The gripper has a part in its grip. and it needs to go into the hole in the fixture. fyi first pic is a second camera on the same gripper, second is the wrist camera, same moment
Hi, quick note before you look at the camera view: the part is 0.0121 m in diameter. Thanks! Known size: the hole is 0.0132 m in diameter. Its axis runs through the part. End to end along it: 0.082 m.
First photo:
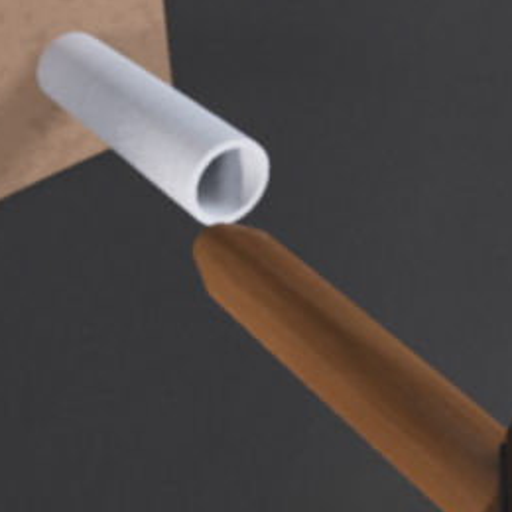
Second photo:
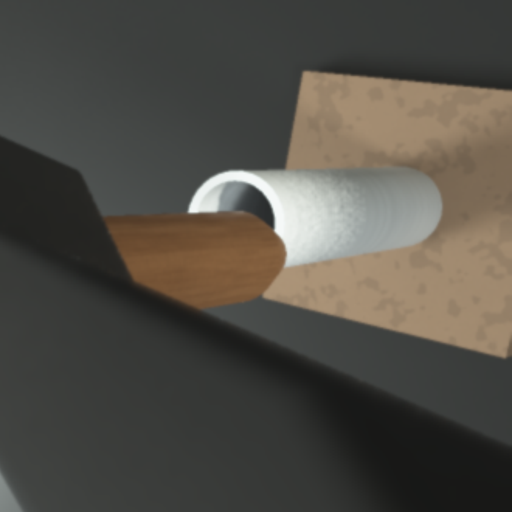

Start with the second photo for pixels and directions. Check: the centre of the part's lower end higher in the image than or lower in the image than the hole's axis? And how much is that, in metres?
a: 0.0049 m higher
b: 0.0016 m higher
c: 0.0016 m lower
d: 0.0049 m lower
d

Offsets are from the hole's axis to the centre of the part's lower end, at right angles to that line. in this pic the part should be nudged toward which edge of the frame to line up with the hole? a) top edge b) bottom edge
a

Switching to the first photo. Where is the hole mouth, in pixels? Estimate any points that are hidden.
(229, 182)

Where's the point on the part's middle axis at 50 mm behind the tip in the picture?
(437, 437)

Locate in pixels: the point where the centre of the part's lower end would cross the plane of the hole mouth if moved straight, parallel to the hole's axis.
(167, 203)

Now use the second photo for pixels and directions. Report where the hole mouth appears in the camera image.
(234, 223)

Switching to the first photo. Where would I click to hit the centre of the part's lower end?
(214, 243)

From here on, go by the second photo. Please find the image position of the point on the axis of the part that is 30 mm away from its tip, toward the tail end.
(142, 266)

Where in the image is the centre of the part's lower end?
(260, 254)

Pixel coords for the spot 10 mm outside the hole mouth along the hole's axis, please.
(201, 226)

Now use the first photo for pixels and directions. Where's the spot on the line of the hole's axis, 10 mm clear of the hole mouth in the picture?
(261, 207)

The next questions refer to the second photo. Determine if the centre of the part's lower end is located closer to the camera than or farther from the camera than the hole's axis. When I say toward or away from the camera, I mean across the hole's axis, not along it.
Closer

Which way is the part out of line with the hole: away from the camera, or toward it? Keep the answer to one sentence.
It is out of line toward the camera.

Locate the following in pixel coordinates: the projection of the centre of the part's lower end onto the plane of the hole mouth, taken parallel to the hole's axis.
(307, 247)

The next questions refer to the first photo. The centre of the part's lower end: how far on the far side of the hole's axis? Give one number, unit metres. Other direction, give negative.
-0.0078
